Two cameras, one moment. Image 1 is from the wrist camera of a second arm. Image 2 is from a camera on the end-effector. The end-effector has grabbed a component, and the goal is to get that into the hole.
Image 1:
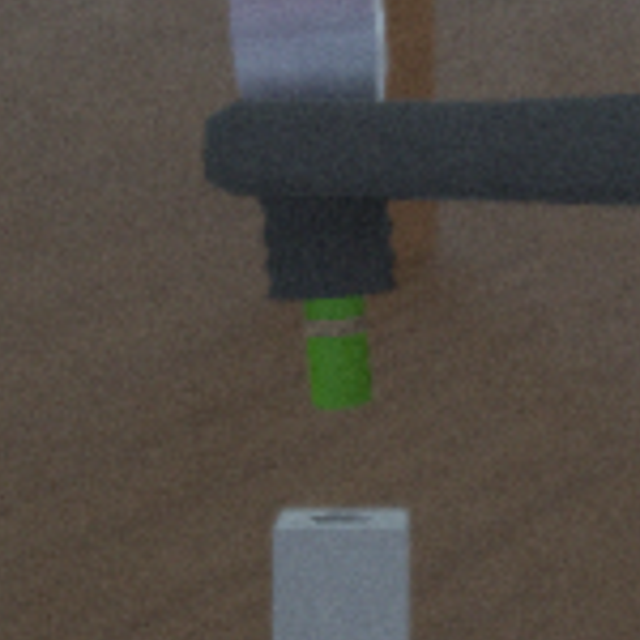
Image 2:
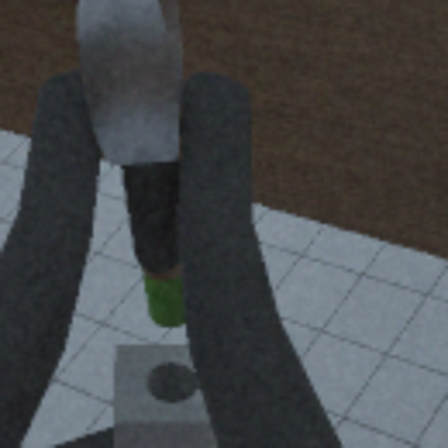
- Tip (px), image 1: (342, 402)
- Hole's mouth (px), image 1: (342, 518)
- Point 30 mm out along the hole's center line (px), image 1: (343, 100)
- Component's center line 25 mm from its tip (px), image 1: (311, 53)
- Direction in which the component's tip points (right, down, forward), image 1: [0.08, 0.99, 0.11]
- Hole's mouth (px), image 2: (172, 382)
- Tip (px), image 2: (173, 312)
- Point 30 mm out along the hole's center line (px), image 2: (176, 113)
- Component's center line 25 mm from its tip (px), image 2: (135, 69)
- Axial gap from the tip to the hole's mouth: 8 mm
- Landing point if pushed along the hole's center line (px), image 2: (172, 382)
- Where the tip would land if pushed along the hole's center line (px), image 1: (342, 518)
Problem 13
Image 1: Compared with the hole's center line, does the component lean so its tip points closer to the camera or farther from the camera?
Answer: Farther
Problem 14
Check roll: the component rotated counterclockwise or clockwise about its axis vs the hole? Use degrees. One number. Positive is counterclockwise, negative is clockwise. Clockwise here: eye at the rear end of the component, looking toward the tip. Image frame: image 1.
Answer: -3
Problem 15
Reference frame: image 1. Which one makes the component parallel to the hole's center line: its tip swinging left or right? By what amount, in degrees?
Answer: Left, 5°
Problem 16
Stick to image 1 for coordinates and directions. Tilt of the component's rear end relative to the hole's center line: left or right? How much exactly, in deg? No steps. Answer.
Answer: Left, 5°
